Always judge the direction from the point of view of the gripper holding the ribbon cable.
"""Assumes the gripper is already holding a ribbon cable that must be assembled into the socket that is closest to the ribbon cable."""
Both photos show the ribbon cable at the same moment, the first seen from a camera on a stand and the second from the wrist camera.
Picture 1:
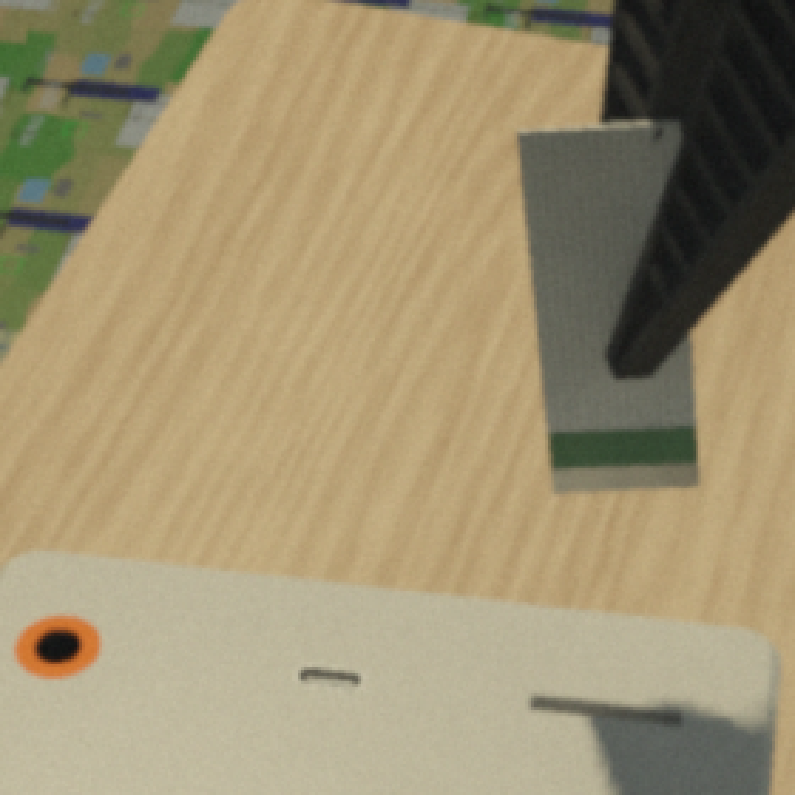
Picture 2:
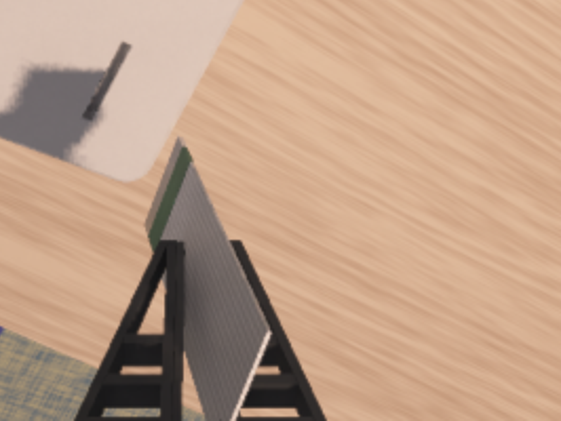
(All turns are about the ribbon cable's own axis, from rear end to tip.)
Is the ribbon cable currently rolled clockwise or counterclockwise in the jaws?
Clockwise
